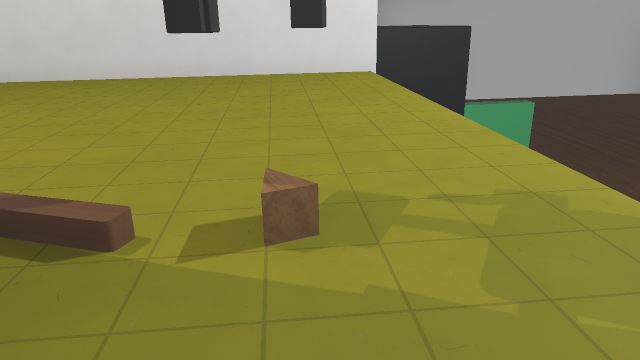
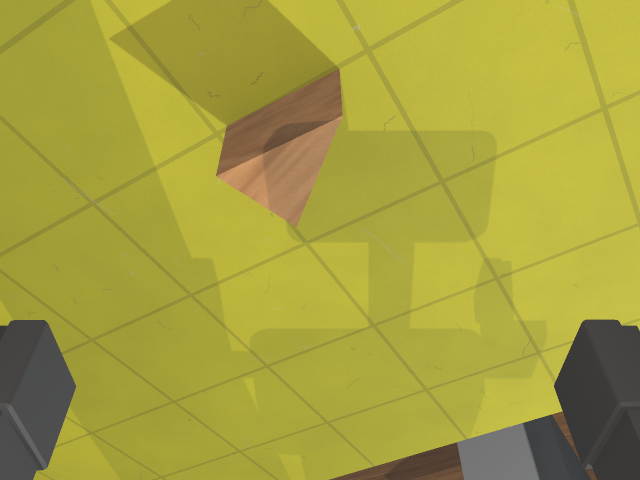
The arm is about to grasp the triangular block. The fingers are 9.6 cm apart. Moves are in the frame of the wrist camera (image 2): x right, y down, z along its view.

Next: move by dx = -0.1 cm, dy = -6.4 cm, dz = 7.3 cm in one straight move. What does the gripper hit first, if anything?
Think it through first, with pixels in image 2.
Path of the gripper's tip: (315, 354) to (315, 104)
Height above the table: 10.6 cm to 0.8 cm
Nothing is in the way.
Answer: Nothing
